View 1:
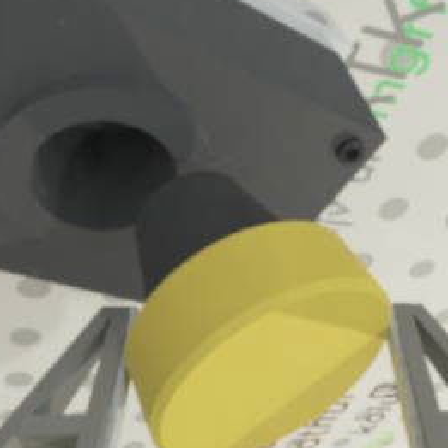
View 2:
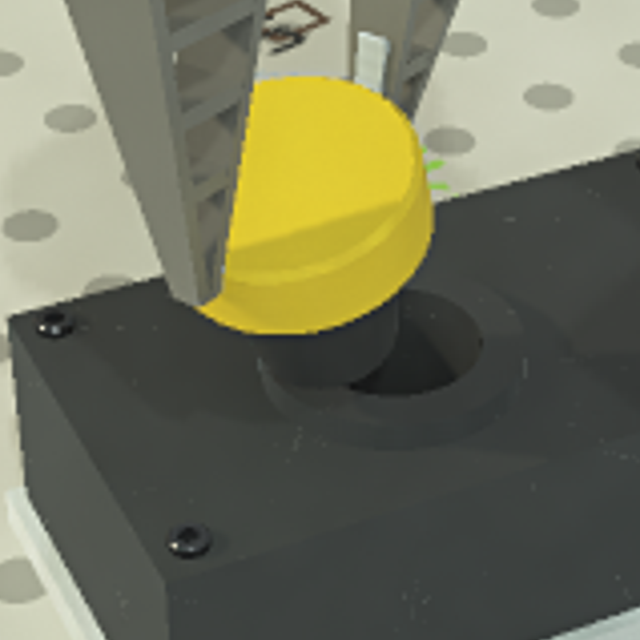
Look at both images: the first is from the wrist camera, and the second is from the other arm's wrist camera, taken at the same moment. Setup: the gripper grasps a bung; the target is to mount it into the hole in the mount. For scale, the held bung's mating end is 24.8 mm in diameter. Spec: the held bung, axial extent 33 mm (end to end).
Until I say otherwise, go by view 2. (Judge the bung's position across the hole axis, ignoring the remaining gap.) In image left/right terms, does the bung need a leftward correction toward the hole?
No

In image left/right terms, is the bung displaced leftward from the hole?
Yes

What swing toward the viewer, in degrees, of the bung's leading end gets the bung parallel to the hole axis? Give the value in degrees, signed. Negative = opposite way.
14

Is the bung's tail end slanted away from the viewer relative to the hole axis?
No

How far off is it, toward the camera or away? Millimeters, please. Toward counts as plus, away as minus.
+11 mm

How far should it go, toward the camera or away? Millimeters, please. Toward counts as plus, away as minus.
-11 mm

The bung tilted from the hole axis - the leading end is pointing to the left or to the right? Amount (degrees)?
Right, 9°

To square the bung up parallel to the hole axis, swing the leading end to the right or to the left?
Left
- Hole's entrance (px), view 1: (105, 179)
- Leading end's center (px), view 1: (190, 217)
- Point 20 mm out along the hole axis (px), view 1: (100, 268)
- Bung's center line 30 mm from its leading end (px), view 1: (274, 364)
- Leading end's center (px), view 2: (327, 332)
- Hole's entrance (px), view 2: (393, 340)
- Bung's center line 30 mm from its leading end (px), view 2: (287, 184)
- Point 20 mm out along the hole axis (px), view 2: (394, 223)
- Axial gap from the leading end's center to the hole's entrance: 10 mm
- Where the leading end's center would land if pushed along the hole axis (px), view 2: (328, 388)
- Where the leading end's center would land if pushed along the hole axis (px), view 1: (186, 179)
